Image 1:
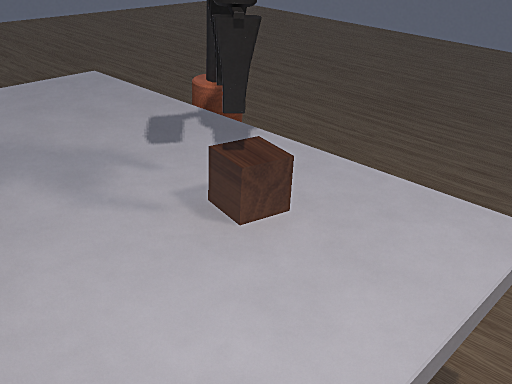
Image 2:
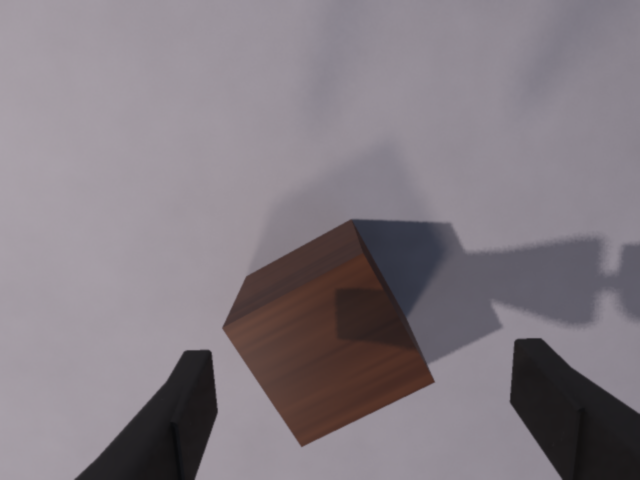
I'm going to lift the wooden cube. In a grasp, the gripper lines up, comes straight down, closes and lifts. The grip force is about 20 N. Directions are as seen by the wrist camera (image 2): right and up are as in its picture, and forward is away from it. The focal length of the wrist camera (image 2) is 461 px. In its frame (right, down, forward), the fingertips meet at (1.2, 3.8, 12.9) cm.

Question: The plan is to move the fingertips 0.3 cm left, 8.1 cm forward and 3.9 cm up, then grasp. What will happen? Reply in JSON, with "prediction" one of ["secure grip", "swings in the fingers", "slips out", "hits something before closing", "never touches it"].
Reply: {"prediction": "slips out"}

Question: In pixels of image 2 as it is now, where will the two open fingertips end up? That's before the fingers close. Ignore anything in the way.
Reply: (248, 242) and (430, 235)
